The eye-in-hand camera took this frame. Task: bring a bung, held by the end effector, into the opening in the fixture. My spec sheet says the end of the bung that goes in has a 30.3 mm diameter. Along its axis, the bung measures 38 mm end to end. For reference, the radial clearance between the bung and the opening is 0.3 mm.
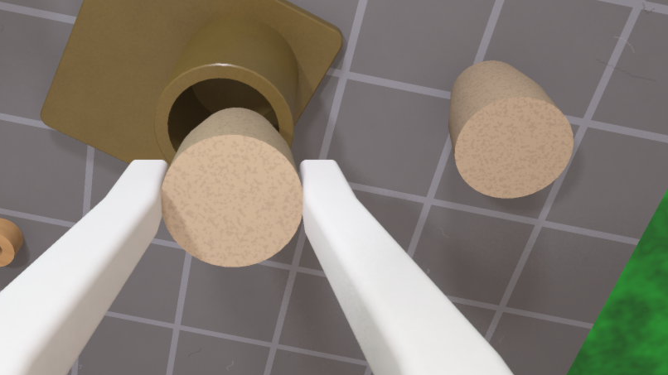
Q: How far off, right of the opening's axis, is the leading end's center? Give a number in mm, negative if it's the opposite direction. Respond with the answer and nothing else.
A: 4.8
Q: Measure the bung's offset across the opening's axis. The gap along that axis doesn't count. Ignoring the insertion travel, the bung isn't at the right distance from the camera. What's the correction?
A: Bring it closer to the camera.
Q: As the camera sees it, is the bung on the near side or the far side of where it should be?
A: the far side
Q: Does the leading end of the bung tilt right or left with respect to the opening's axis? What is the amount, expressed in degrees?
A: 2° left
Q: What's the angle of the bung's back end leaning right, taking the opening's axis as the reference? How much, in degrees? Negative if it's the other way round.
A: 2
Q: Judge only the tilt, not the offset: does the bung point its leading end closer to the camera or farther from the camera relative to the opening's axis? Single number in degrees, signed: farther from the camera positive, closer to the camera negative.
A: 10
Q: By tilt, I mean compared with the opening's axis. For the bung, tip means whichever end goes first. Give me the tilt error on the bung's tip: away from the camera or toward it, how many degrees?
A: Away from the camera, 10°
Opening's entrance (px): [223, 130]
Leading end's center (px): [236, 149]
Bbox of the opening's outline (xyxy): [167, 78, 279, 178]
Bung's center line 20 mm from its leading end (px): [234, 174]
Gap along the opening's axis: 3.4 mm
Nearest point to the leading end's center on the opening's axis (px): [221, 136]
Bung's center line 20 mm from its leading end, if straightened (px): [228, 186]
